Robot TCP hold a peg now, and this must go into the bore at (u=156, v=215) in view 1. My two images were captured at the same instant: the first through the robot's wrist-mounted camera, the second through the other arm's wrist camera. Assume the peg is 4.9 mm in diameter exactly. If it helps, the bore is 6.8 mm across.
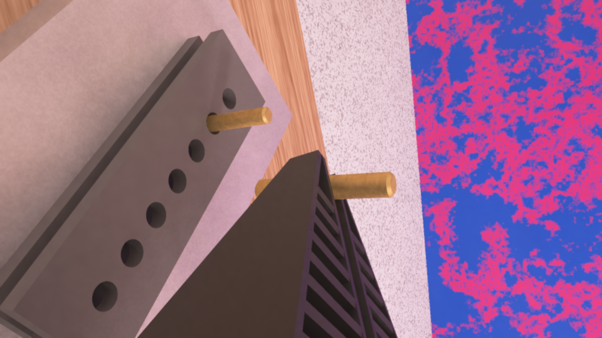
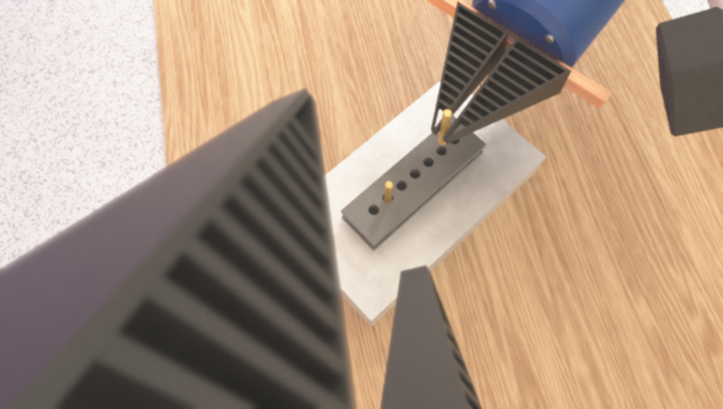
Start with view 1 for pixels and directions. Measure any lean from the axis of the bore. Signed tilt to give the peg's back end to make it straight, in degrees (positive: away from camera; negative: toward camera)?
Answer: -2.4°
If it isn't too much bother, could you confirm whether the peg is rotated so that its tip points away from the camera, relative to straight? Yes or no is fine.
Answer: No
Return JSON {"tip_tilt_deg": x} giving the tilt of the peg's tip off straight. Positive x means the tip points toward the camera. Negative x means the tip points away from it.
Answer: {"tip_tilt_deg": 2.4}
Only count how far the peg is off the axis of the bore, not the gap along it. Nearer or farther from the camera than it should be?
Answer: nearer
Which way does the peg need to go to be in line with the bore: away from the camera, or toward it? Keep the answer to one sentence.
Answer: It needs to go away from the camera.
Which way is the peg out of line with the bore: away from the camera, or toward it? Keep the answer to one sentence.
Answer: It is out of line toward the camera.
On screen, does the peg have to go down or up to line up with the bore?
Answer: Down
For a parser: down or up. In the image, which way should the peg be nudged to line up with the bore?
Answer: down
